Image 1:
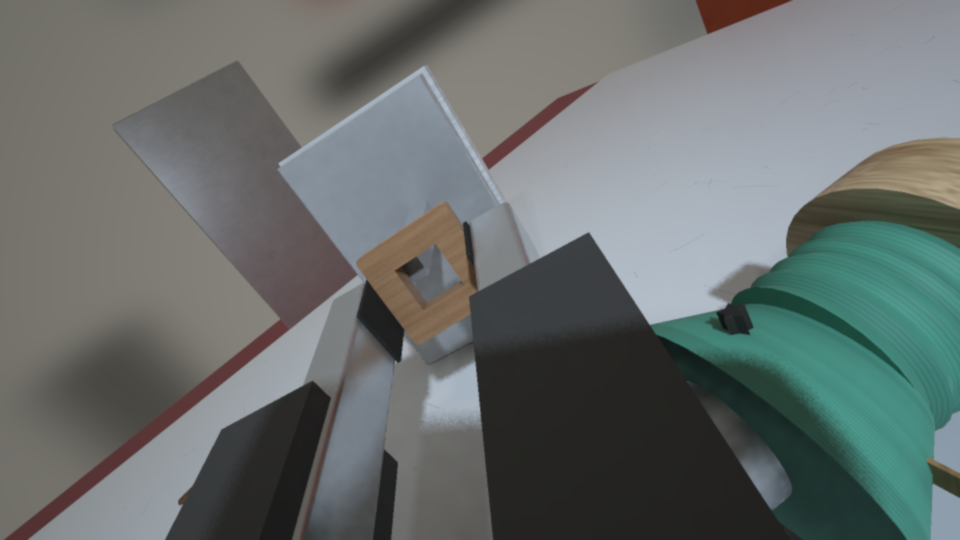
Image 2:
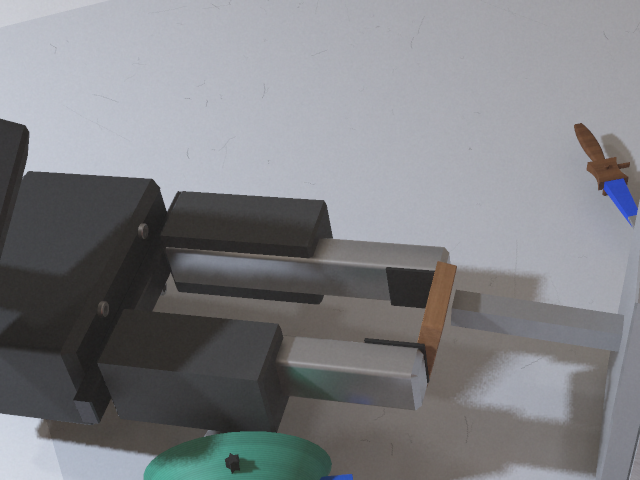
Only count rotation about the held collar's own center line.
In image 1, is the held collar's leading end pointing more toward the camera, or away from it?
Away

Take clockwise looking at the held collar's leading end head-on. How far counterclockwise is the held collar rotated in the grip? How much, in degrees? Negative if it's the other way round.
-3.1

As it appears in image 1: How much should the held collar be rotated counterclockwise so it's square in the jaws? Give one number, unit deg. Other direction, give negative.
-3.1
